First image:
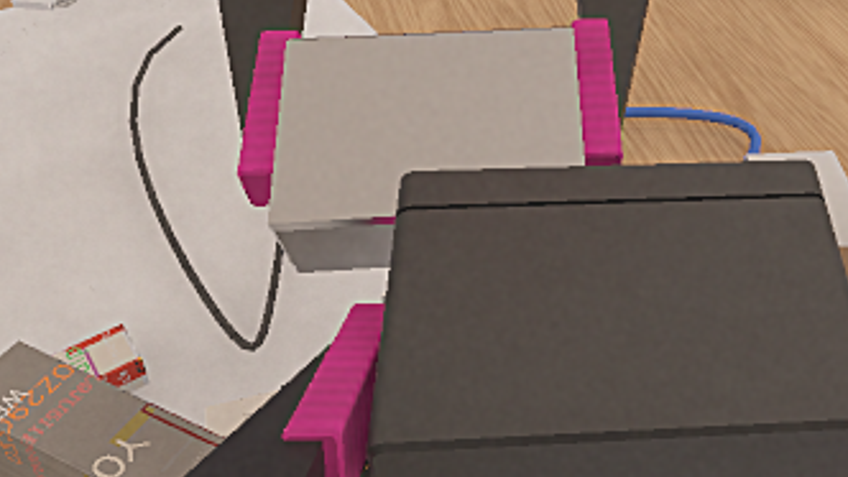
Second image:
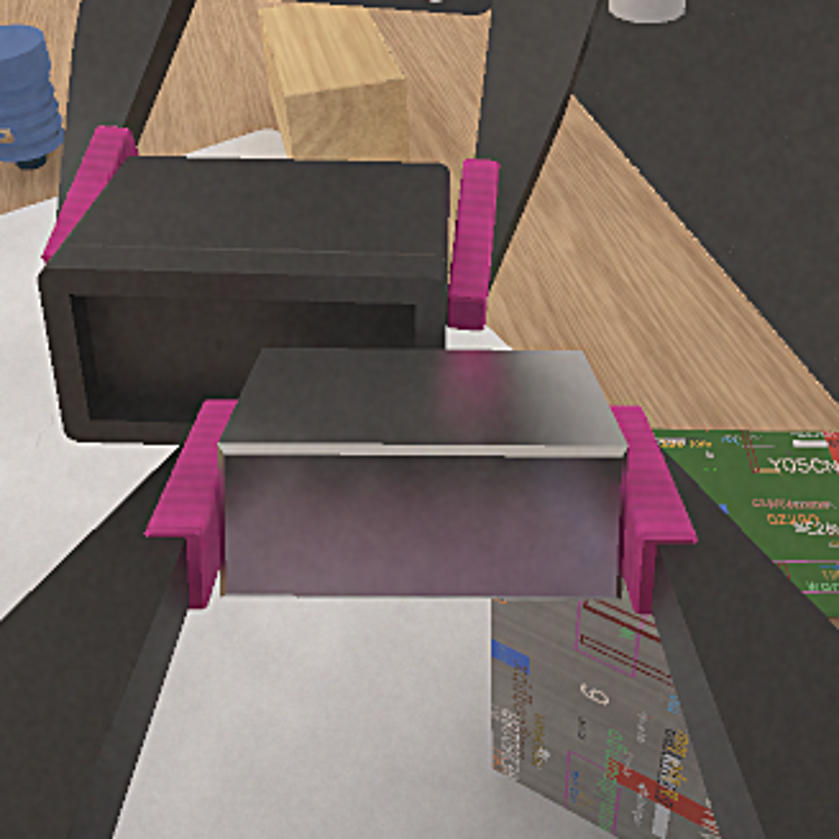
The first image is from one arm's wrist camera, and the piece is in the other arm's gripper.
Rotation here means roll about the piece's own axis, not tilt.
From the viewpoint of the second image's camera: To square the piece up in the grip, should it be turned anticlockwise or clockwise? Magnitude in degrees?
0°
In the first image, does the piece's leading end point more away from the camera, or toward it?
Toward
